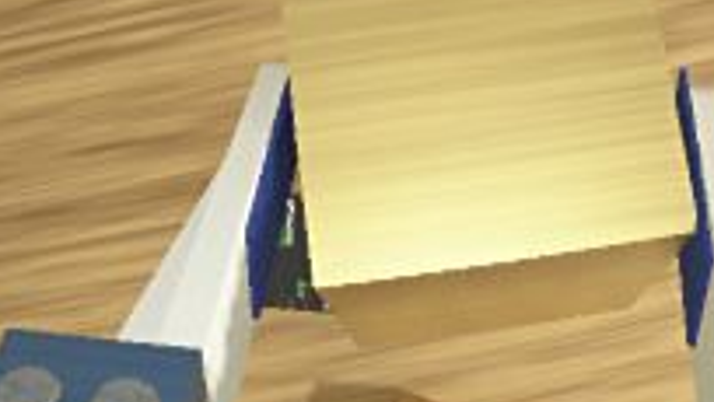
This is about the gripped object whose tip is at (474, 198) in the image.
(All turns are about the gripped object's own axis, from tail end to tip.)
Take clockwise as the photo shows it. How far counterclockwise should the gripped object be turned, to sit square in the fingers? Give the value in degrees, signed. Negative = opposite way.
-12.2
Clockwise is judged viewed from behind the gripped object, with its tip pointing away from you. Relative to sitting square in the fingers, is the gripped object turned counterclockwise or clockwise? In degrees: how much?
counterclockwise, 12.2 degrees
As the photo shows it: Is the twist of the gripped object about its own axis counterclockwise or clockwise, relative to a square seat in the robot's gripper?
counterclockwise
